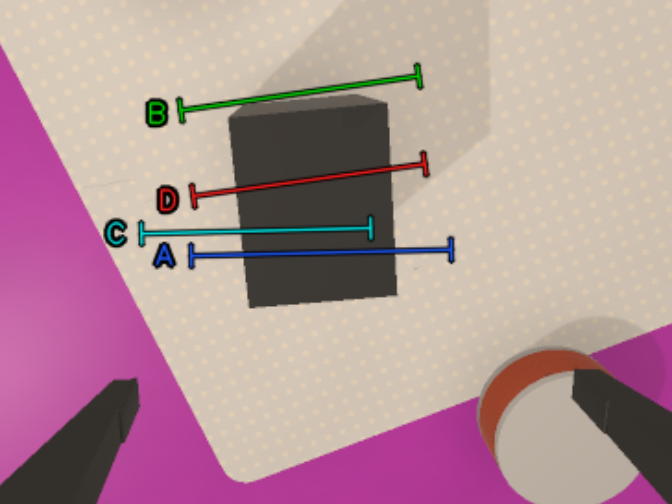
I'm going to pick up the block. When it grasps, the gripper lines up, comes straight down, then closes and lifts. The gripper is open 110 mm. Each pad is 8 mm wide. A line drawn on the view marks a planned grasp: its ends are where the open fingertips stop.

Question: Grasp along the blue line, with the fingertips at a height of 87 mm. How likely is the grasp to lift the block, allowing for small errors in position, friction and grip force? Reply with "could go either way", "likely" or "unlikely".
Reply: likely
